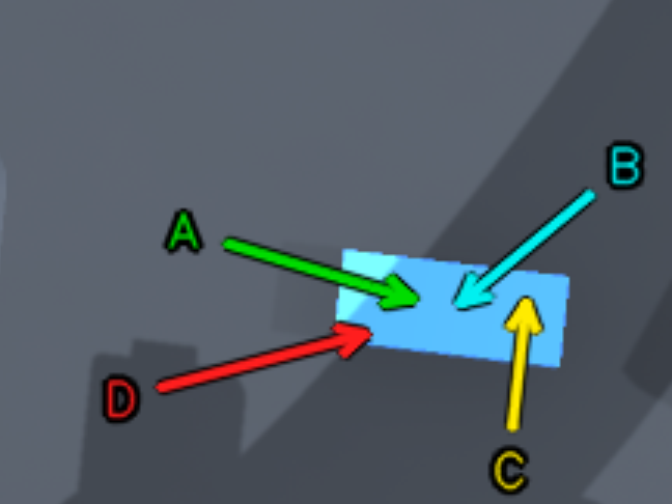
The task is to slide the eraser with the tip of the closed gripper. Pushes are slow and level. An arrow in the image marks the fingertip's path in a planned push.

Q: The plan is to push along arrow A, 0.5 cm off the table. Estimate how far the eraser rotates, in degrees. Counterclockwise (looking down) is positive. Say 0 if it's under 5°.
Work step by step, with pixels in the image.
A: The push goes from [228, 243] to [411, 298].
In the image, it goes mostly right.
The center of mass is at [450, 309].
The push's line passes through the center of mass.
Pushing right, through the center of mass, slides it with almost no turn.
Answer: 0
